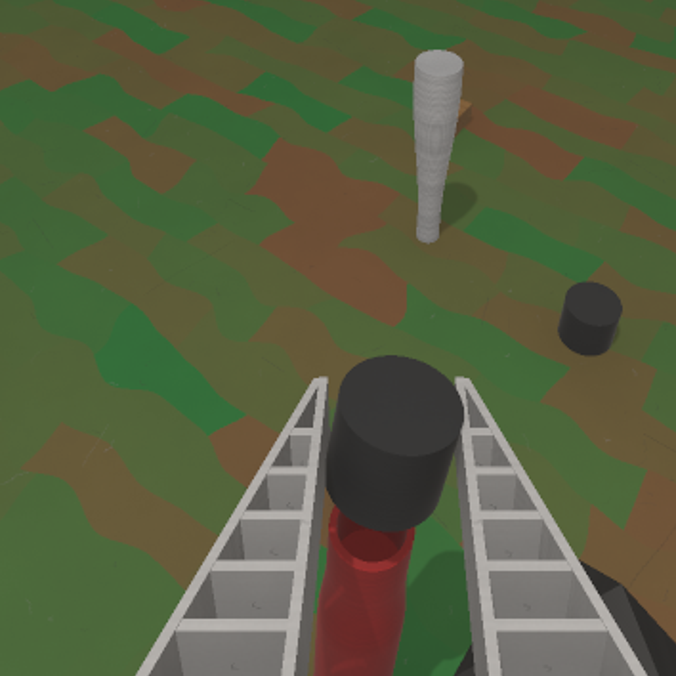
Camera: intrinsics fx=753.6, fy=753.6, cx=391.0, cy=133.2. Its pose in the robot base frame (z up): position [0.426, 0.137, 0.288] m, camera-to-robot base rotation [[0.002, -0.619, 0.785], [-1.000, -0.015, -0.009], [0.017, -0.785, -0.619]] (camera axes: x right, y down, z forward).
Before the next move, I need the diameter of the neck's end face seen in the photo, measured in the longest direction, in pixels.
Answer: 88 px
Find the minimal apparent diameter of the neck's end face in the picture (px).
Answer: 86 px
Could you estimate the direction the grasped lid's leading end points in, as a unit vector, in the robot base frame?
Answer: [-0.19, 0.16, -0.97]
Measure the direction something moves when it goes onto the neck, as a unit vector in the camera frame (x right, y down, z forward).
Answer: [-0.08, 0.81, 0.58]
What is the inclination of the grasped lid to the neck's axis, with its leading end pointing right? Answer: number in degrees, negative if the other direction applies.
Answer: -4
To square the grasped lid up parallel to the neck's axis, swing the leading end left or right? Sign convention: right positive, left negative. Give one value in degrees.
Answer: 4
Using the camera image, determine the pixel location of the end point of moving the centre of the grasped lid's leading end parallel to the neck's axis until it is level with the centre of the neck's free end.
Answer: (376, 523)
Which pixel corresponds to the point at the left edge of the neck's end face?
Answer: (329, 518)
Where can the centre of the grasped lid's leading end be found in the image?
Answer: (382, 476)
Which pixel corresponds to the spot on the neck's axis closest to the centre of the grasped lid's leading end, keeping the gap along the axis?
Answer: (378, 478)
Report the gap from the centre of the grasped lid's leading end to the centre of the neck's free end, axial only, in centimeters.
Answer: 1.93 cm
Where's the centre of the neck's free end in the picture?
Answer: (372, 525)
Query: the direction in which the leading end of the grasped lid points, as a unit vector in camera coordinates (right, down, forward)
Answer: [-0.17, 0.87, 0.45]
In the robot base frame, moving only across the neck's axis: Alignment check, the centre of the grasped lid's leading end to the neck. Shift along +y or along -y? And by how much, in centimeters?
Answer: +y, 0.09 cm
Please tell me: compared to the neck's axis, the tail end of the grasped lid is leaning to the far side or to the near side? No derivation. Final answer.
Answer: far side
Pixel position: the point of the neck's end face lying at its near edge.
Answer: (366, 570)
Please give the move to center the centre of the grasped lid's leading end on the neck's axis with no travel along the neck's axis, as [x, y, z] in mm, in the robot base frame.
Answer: [-0.4, 0.9, 0.1]
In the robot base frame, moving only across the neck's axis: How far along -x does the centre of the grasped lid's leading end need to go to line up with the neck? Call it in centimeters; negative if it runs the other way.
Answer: 0.04
